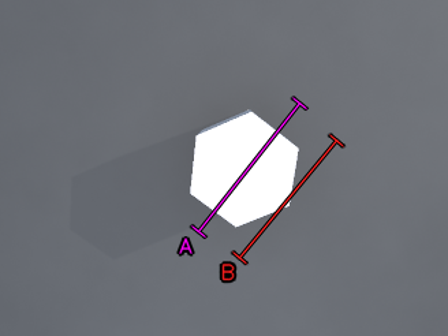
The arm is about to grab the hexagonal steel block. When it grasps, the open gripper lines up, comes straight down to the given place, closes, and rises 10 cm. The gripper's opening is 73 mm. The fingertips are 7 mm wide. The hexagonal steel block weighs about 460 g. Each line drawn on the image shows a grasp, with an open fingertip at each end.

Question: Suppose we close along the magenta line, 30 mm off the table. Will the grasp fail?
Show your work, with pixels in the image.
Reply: Open fingertips: (198, 231) and (299, 103)
Way in: clear.
The fingers overlap it by 4 mm from their tips.
Width at the pads: 44 mm
Once gripped, the pads press on it head-on.
Weight: about 460 g
Center of mass: (243, 165), 1 mm horizontally from the middle of where it's gripped
The pads can hold that.
Answer: No
